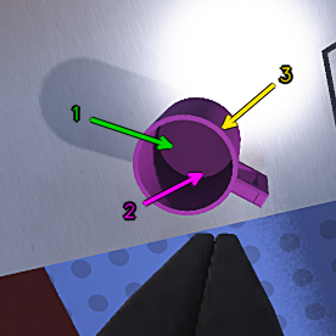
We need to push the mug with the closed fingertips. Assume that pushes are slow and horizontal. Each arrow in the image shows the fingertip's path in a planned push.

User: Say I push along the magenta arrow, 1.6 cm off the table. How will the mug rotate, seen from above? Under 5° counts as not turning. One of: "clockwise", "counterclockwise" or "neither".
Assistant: counterclockwise
